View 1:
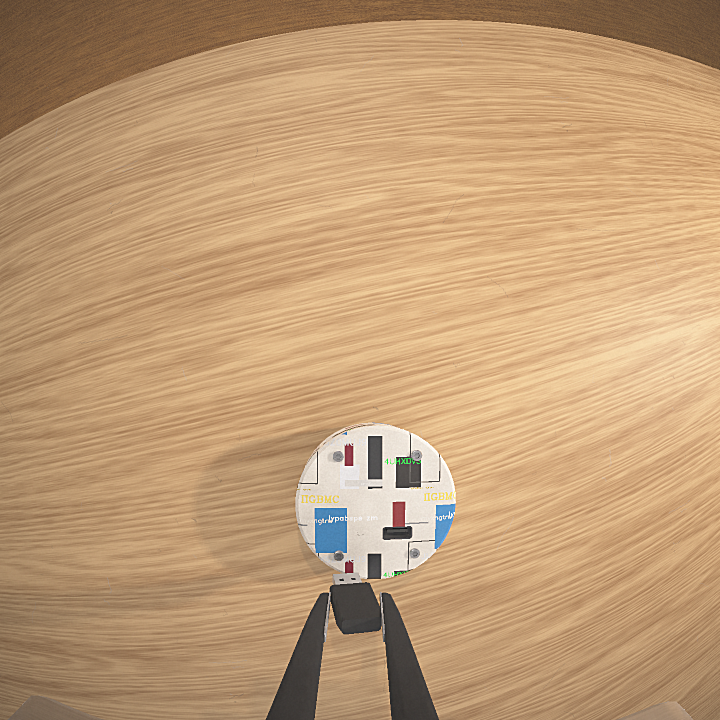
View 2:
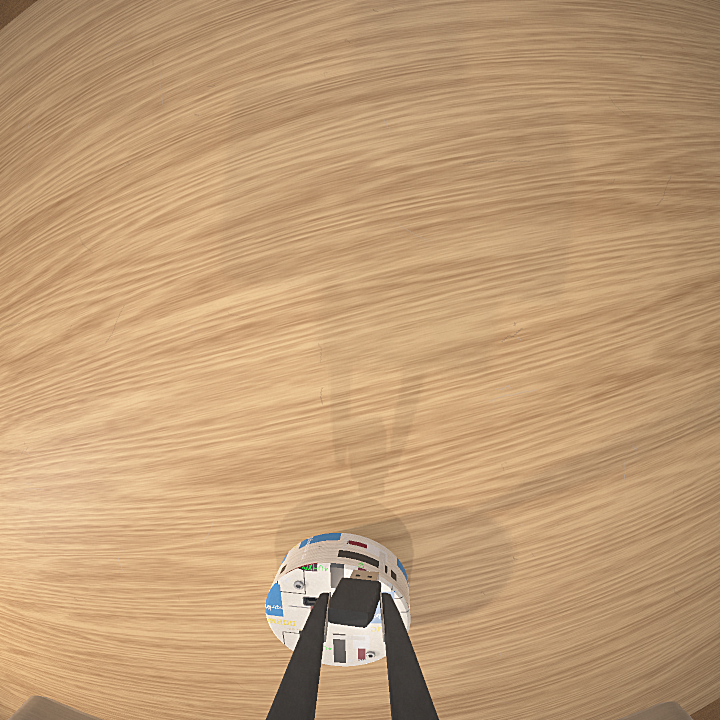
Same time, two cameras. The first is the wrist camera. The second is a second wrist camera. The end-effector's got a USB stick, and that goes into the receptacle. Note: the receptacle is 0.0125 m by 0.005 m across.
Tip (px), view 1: (345, 577)
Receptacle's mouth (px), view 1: (397, 533)
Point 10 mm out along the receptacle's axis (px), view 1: (401, 539)
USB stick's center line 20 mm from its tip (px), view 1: (353, 601)
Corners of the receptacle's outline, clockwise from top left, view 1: (383, 528), (411, 527), (410, 537), (383, 538)
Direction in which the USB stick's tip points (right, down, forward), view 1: [-0.20, -0.03, 0.98]
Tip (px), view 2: (366, 574)
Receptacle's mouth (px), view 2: (316, 602)
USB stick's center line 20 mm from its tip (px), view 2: (357, 596)
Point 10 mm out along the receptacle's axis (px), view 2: (313, 614)
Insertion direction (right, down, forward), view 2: [0.07, -0.10, 0.99]
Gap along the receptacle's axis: 2.4 mm
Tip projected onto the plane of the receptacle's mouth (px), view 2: (366, 571)
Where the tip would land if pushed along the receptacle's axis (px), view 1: (345, 575)

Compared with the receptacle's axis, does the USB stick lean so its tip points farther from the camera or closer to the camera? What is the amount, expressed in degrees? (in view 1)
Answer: 9° closer

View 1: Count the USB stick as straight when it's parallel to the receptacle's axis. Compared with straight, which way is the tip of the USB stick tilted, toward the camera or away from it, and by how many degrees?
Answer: Toward the camera, 9°

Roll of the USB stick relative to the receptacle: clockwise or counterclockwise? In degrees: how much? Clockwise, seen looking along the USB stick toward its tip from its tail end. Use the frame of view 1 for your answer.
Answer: 0°

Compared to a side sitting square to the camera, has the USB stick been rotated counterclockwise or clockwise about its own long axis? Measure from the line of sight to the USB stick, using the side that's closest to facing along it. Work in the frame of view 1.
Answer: Clockwise

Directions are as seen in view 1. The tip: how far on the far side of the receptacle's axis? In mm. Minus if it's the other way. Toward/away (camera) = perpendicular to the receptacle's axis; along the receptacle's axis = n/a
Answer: 14.3
